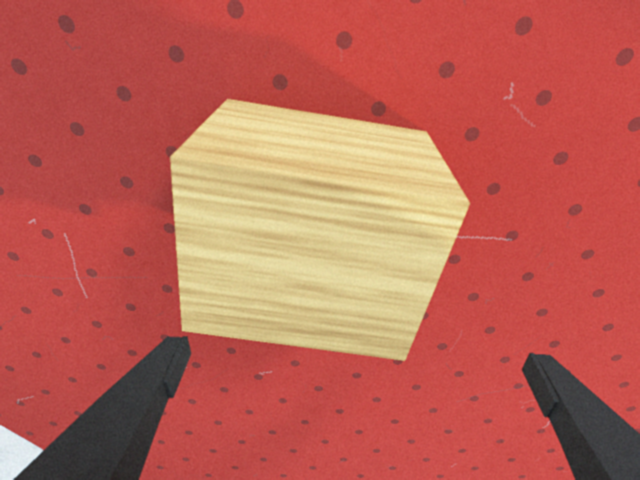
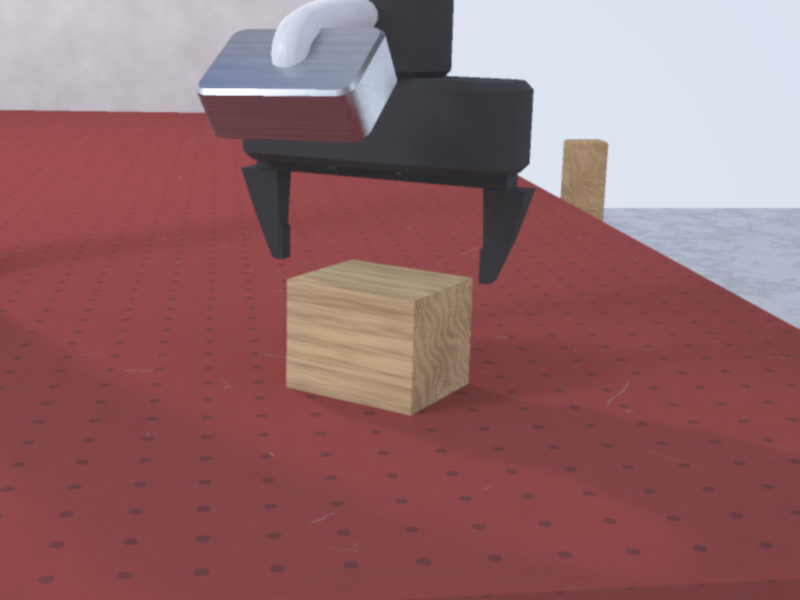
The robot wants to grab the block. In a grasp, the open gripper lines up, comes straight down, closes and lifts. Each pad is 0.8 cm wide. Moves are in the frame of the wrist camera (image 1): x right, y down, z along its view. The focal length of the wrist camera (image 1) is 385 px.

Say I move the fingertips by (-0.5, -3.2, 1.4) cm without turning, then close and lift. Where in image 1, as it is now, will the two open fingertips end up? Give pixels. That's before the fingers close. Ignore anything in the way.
(188, 239) and (487, 252)

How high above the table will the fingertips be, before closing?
1.7 cm

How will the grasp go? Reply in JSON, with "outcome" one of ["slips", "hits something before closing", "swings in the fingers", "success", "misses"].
{"outcome": "success"}
